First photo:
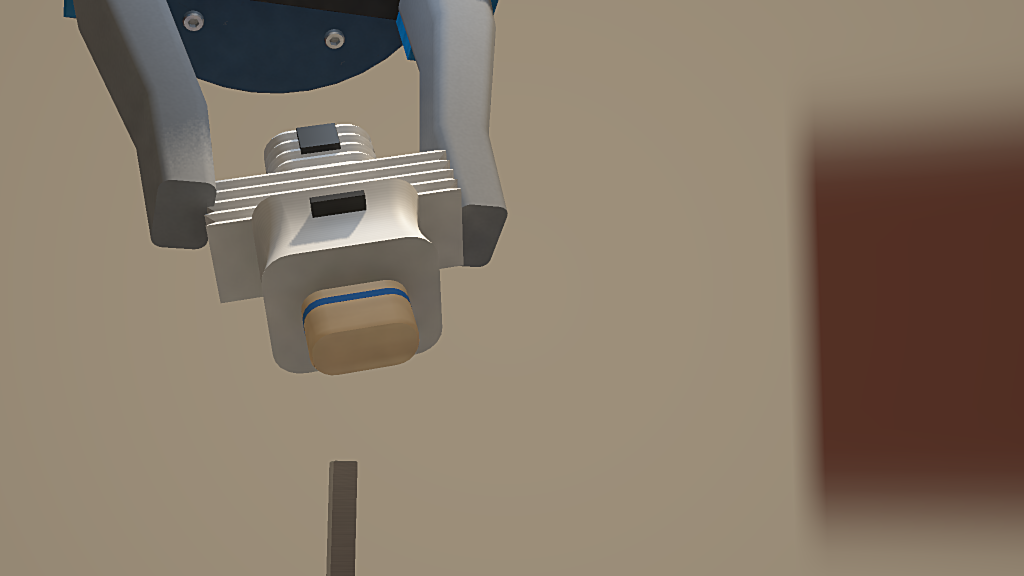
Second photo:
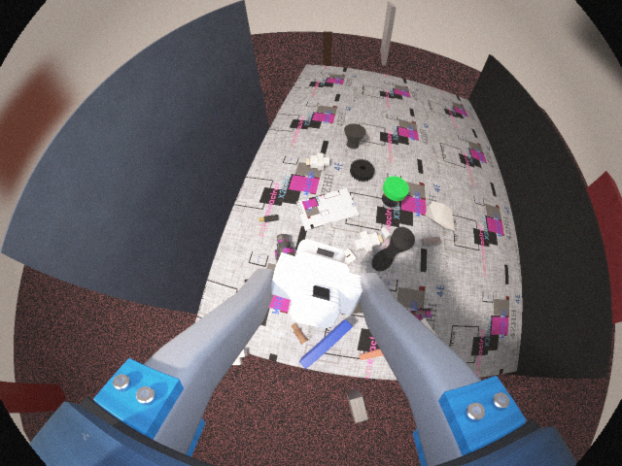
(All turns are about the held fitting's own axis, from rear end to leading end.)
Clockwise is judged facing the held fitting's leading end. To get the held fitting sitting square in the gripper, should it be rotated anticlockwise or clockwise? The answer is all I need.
clockwise
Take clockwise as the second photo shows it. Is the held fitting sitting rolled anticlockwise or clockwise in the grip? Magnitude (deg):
clockwise, 15.8°
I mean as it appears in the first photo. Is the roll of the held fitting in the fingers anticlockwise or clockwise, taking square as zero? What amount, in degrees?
anticlockwise, 15.8°
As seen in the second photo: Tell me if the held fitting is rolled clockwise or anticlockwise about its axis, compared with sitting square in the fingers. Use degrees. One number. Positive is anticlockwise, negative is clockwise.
-15.8
